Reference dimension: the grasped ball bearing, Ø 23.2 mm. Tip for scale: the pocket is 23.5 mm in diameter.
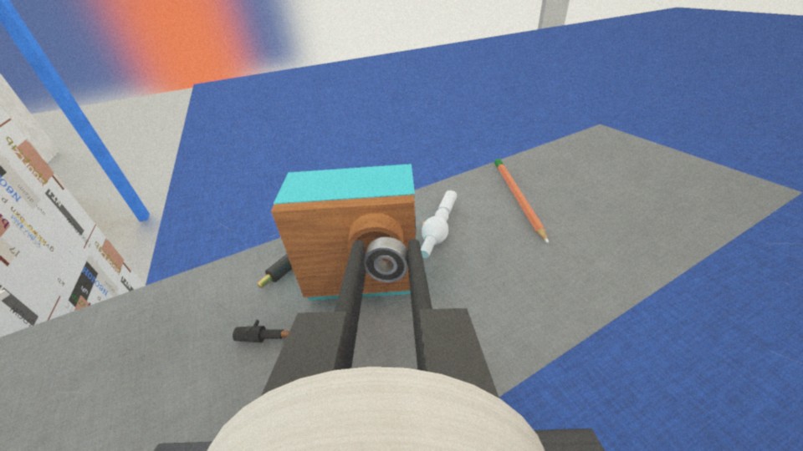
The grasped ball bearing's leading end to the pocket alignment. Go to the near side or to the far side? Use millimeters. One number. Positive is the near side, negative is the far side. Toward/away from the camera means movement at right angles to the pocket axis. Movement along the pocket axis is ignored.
-2.5
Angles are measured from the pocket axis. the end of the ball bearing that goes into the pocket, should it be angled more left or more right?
left
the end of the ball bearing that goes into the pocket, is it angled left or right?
right
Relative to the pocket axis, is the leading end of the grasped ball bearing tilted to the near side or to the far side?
far side
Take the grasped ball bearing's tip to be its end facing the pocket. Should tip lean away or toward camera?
toward
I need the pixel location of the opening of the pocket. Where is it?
[375, 248]
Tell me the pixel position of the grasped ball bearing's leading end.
[387, 255]
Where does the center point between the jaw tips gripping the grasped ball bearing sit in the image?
[386, 257]
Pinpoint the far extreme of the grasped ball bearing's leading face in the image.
[386, 271]
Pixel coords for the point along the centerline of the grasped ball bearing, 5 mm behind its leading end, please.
[386, 260]
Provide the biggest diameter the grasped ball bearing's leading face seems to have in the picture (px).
43
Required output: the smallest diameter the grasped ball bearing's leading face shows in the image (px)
34
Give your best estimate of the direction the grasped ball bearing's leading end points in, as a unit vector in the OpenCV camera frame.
[0.11, -0.52, 0.85]
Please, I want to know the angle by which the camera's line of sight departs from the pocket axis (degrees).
42
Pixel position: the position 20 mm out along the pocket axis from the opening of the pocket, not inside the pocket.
[374, 275]
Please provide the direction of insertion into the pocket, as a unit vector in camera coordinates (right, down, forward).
[-0.03, -0.62, 0.78]
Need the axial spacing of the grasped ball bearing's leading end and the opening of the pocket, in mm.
7.6
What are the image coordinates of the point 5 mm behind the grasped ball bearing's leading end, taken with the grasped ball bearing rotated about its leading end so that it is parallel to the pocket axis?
[387, 261]
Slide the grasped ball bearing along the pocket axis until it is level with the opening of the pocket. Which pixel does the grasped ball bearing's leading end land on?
[387, 245]
